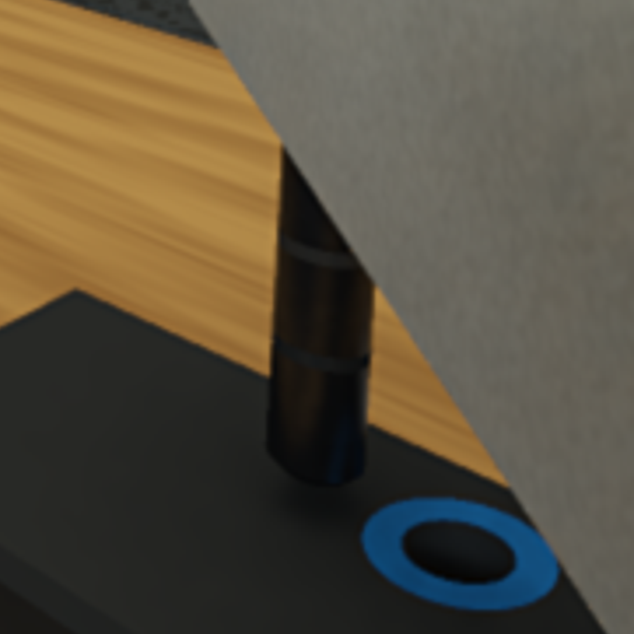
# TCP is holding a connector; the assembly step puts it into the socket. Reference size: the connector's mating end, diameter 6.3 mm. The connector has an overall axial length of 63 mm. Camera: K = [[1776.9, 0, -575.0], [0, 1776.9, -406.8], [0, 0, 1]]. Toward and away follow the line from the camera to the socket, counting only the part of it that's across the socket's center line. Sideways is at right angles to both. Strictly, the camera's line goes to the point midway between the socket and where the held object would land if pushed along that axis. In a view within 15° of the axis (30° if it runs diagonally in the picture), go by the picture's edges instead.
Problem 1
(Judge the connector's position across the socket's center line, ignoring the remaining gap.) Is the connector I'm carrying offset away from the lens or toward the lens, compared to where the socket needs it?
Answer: It's offset away from the lens.

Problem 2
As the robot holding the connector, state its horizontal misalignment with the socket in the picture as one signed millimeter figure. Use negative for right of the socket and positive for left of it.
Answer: +8.3 mm

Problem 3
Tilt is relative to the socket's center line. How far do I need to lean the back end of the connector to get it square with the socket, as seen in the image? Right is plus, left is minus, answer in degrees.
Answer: -9°
